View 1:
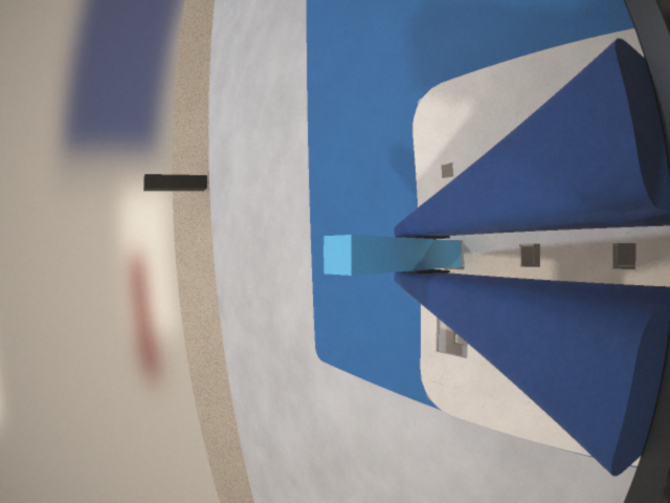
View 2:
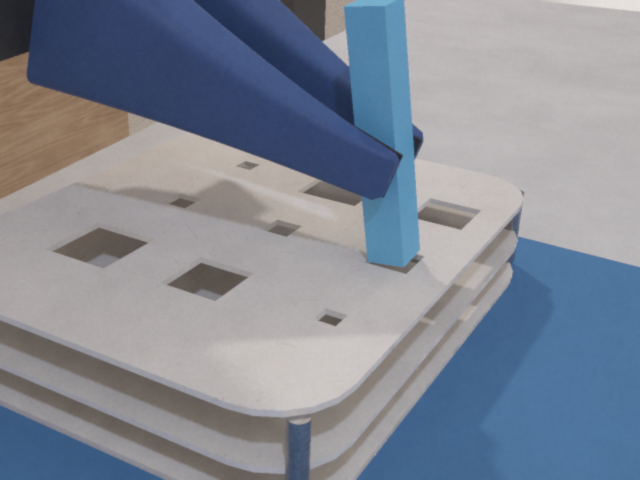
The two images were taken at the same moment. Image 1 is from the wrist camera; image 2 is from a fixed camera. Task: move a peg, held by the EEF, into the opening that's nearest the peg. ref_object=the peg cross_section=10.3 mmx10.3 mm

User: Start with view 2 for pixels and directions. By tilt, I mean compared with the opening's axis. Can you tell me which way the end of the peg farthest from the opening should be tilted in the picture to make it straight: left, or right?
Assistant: Right
